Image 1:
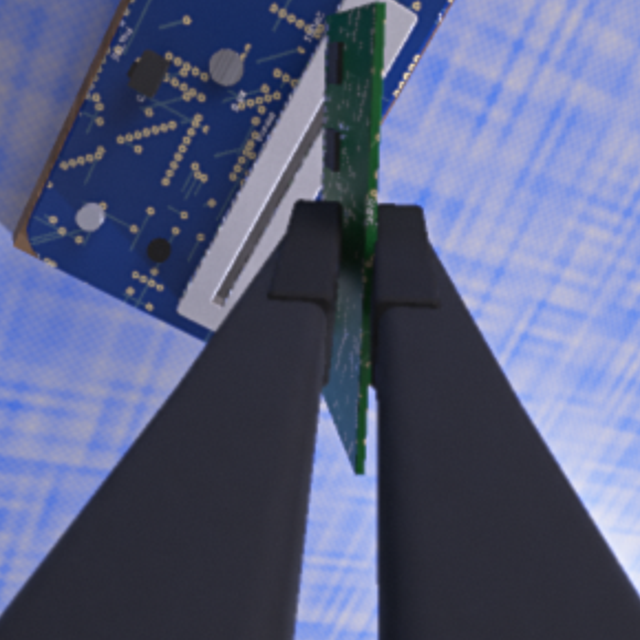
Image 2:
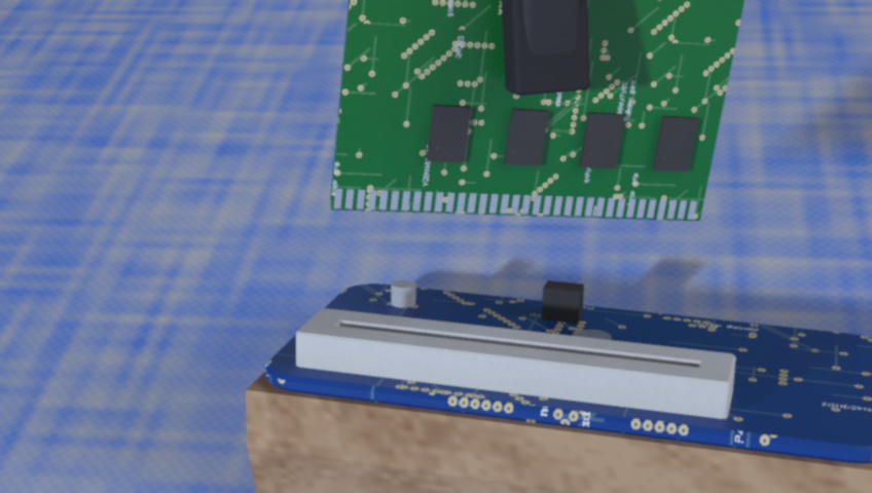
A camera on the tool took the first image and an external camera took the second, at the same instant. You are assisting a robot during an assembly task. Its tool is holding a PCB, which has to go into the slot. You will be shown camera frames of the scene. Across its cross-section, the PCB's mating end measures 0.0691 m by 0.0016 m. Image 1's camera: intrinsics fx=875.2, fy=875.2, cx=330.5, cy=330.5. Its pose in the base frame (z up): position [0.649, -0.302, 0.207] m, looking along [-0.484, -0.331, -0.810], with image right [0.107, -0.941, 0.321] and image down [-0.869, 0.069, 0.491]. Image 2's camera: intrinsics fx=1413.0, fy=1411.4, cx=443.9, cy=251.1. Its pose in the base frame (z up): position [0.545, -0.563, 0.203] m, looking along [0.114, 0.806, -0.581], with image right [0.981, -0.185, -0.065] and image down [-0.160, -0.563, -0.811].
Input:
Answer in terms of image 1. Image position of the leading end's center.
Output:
(324, 208)

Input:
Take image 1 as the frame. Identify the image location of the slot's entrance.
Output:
(290, 172)

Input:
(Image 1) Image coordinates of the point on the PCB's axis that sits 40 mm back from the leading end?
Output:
(365, 252)

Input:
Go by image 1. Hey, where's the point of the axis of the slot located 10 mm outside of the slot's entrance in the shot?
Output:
(290, 181)

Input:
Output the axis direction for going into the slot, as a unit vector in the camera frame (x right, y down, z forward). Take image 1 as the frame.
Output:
[-0.04, -0.36, 0.93]

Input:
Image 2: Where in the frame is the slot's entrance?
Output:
(512, 342)

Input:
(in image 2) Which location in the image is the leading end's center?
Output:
(520, 214)

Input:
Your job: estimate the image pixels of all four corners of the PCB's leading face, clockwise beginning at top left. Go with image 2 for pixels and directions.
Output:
(336, 207), (690, 217), (693, 221), (338, 210)

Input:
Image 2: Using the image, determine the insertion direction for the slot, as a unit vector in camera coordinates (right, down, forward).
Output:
[-0.02, 0.95, 0.30]

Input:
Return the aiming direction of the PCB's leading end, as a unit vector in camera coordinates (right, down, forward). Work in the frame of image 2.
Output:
[-0.12, 0.92, 0.38]

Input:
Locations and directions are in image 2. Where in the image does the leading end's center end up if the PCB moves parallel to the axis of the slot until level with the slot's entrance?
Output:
(514, 355)

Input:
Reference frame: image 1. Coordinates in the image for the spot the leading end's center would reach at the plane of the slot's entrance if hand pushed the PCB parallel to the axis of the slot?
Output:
(320, 179)

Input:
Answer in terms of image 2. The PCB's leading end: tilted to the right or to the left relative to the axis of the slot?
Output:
left

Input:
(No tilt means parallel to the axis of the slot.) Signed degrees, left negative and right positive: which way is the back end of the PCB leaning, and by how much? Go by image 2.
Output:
+6°

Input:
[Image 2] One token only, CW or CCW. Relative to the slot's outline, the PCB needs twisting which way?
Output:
CW

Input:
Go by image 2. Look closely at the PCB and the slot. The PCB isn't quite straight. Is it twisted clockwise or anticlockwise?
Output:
anticlockwise

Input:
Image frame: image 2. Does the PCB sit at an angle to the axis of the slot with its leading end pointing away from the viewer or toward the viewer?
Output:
away

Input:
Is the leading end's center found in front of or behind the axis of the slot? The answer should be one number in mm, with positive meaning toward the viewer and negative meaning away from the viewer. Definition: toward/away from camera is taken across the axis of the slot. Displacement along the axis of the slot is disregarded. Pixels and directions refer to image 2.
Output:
6.7

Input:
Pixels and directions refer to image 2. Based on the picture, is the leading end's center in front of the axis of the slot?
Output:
yes

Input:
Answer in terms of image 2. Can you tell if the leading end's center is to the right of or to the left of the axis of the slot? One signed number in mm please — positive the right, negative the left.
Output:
0.5

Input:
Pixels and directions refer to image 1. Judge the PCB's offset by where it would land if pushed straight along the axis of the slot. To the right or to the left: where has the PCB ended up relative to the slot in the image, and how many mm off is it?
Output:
To the right, 6.5 mm

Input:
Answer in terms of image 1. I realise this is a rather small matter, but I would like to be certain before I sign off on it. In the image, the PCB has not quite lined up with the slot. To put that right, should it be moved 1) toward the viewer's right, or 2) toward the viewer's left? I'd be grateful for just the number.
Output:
2
